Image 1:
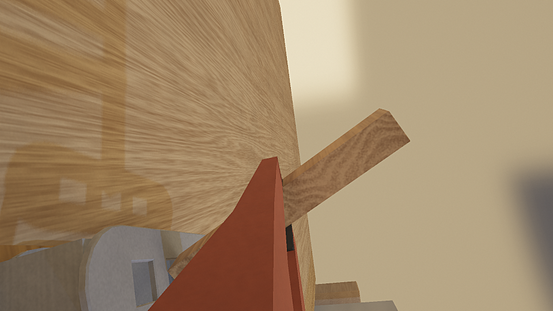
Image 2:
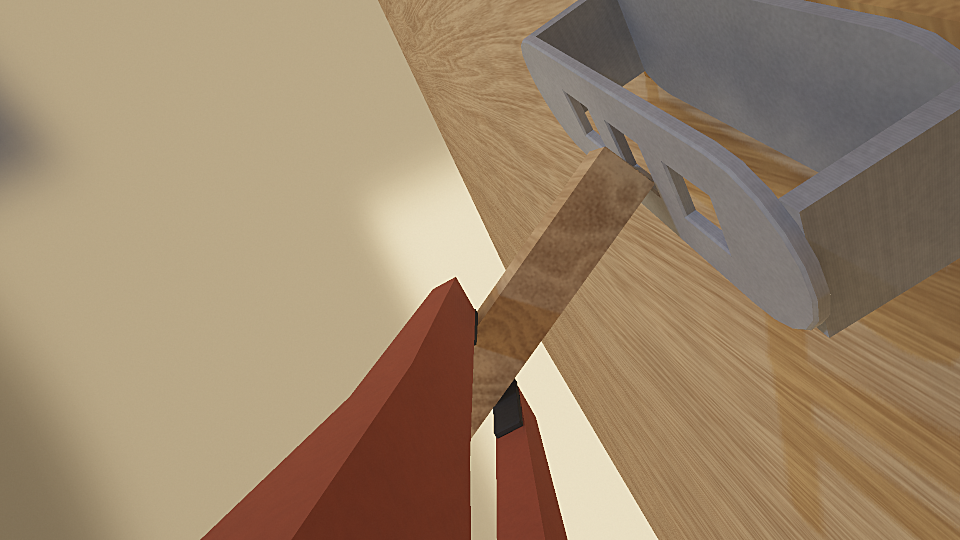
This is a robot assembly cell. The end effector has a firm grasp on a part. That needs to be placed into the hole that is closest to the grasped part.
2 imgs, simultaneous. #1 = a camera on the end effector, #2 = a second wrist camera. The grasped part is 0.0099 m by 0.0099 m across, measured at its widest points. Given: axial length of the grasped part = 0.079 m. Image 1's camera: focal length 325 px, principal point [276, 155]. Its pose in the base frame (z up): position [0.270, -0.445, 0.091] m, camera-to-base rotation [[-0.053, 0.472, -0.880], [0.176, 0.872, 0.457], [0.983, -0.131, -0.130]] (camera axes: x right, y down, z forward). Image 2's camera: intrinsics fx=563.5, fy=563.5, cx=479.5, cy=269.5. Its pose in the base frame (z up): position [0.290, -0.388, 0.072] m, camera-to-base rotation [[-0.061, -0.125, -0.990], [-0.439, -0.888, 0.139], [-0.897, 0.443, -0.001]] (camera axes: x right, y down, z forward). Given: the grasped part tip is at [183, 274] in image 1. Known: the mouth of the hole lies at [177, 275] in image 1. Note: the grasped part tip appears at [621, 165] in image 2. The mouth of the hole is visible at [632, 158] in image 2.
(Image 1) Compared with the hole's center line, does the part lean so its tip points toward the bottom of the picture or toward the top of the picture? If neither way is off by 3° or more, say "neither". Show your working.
Tip at [183, 274]
50 mm back along its center line: [310, 183]
If it were straight, that would be at [336, 232]
The difference has a component of 50.8 px toward the top of the picture
At about 3.43 px/mm, that's 50.8 / 3.43 = 14.8 mm
Its back end leans asin(14.8 / 50) = 17° that way, so its tip points toward the bottom of the picture
Answer: Down
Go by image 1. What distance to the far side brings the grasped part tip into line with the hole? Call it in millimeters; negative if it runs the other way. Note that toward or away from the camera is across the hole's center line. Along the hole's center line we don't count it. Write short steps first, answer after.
Image 1: tip at [183, 274], hole at [177, 275]
Image 2: tip at [621, 165], hole at [632, 158]
Let g be the gap along the axis, d the offset away from image 1's camera, and s the offset downward in image 1
s ≈ 0.0 mm
In image 1 it looks 1.9 mm out along the axis: 0.9 g + 0.43 d = 1.9
In image 2 it looks 0.0 mm across the axis (down is positive): -0.54 d - 0.84 s = 0.0
Solving: g = 2.1 mm, d = 0.0 mm
Answer: 0.0
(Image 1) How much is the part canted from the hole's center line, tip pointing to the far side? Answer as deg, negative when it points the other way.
12
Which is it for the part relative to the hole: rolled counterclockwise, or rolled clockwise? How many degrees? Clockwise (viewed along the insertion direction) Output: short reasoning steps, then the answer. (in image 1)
Across its tip, its midline runs from [173, 262] to [193, 285]
Matched to the hole, that would run from [177, 260] to [189, 288]
So it's rolled about 28° counterclockwise
Answer: 28° counterclockwise
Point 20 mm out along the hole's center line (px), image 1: [236, 259]
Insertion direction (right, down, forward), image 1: [-0.95, 0.29, 0.08]
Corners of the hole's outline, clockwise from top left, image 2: [605, 122], [637, 145], [659, 196], [627, 170]
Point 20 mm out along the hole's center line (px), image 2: [530, 227]
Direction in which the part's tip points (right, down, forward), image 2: [0.57, -0.82, -0.09]
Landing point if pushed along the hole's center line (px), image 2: [632, 158]
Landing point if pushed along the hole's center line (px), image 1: [177, 275]
